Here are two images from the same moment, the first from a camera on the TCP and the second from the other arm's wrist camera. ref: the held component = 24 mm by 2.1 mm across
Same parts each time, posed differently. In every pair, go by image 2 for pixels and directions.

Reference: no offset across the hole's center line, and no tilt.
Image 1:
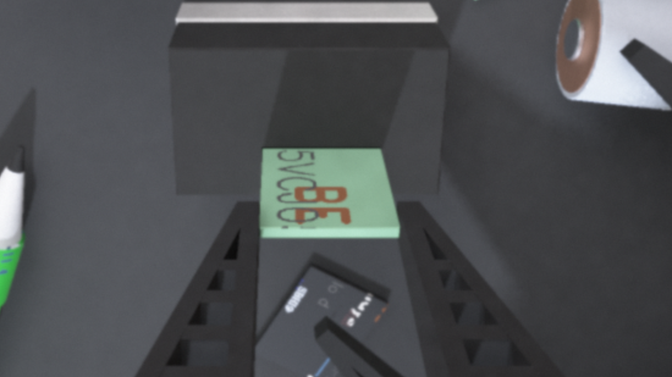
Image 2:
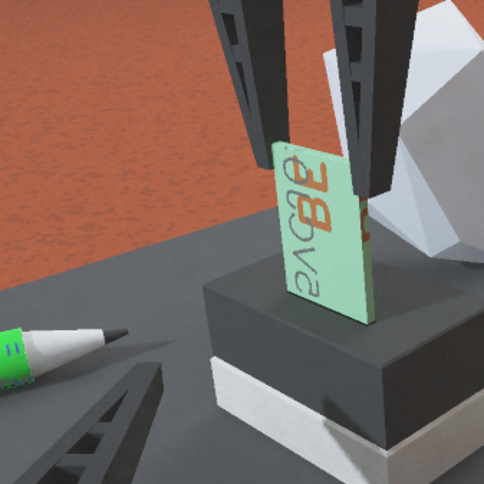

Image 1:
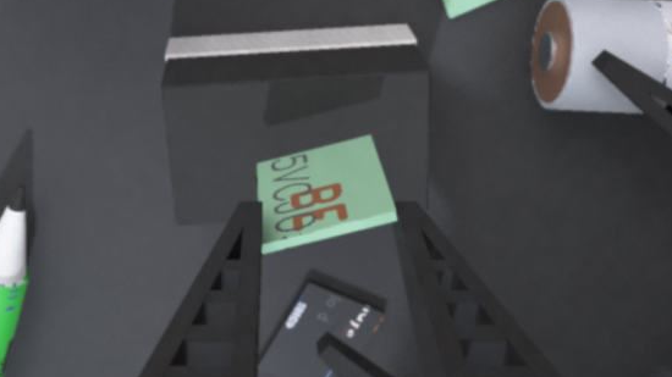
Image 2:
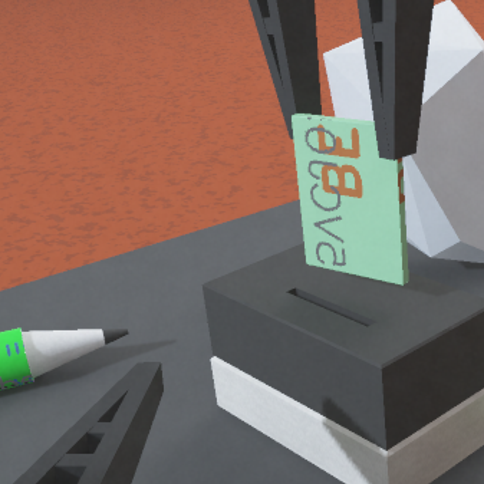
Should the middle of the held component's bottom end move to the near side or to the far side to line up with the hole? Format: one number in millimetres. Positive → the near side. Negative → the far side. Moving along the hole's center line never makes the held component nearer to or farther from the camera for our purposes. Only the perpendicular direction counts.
4.9
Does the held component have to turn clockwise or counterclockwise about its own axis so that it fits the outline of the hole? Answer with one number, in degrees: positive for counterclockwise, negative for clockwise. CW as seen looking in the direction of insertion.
-12
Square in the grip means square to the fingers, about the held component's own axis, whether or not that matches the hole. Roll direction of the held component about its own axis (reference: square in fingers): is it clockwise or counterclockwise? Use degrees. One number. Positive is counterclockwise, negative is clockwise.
15
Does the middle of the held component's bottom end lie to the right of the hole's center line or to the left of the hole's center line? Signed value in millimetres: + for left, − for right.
-5.9
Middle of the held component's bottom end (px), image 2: (356, 273)
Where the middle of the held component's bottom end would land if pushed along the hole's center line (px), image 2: (357, 293)

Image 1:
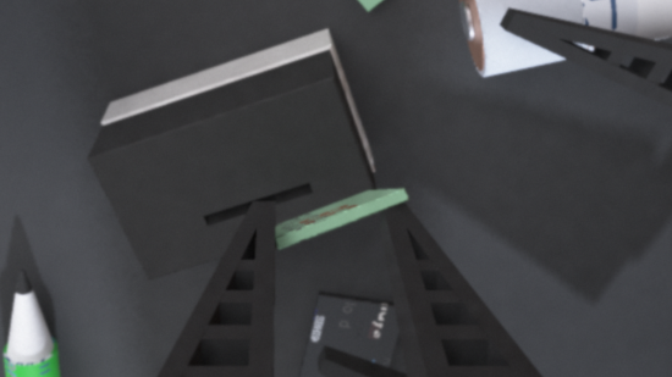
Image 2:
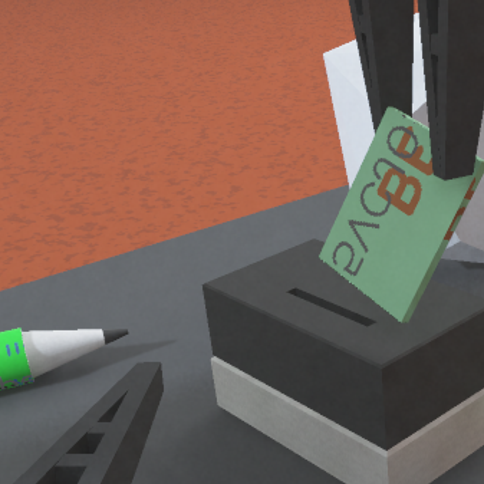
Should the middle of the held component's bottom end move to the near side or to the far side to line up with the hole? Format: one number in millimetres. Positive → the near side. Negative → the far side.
-10.7
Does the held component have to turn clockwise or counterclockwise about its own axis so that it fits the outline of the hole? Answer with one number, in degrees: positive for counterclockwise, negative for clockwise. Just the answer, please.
1
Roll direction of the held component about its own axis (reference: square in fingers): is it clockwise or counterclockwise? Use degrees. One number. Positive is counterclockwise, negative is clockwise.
20
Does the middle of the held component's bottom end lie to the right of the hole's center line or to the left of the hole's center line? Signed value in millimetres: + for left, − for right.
-6.4
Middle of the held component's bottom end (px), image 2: (361, 289)
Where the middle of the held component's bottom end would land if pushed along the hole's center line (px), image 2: (364, 328)

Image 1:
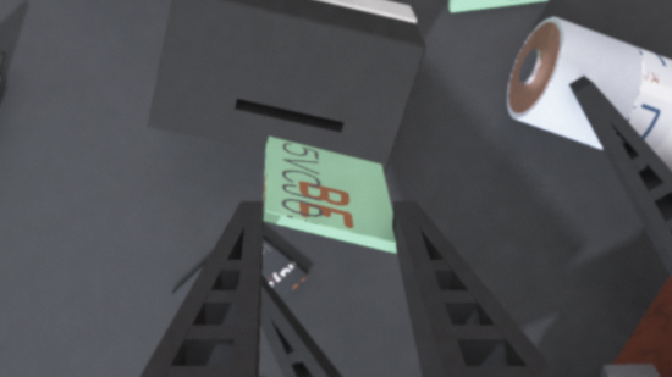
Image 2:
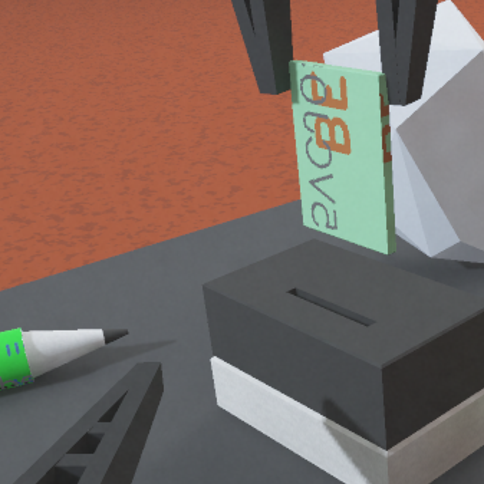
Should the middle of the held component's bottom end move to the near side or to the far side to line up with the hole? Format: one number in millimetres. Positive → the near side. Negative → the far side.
-5.4
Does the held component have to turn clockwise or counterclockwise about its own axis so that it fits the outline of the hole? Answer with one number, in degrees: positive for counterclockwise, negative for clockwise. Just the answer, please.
2
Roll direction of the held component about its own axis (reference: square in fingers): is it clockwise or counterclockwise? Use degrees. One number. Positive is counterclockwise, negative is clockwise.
-15
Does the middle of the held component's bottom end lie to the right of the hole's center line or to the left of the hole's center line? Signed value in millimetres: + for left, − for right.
-4.6
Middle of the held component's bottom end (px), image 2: (347, 238)
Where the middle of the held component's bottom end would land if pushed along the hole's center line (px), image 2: (353, 316)

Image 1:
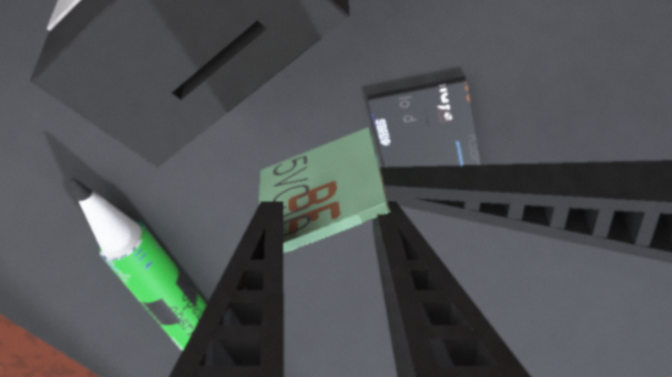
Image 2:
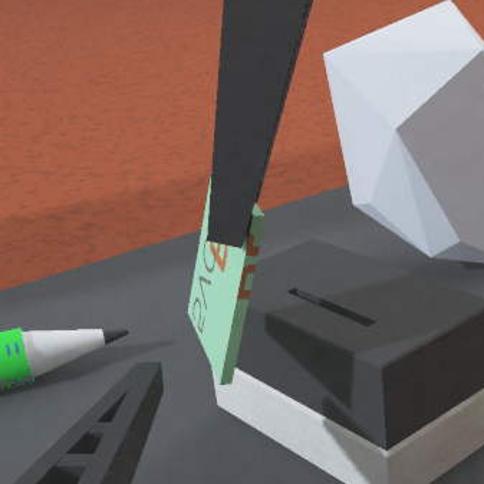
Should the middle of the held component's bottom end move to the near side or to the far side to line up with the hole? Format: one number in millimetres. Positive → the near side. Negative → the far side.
-15.7
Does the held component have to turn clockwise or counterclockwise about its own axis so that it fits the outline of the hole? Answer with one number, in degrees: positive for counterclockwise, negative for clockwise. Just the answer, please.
21
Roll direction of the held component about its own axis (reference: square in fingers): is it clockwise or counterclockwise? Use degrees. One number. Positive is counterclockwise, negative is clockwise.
24
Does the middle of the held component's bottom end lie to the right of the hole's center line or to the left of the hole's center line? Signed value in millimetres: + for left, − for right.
23.9
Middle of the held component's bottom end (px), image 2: (208, 346)
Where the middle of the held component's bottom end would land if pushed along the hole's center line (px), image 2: (210, 359)
